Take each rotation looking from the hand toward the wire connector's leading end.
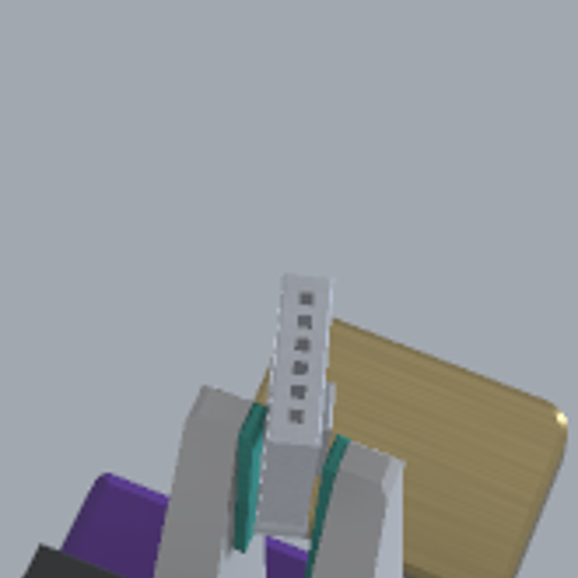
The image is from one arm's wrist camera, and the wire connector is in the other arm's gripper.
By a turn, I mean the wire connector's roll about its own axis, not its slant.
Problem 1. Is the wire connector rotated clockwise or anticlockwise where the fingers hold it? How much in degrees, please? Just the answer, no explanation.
18° clockwise
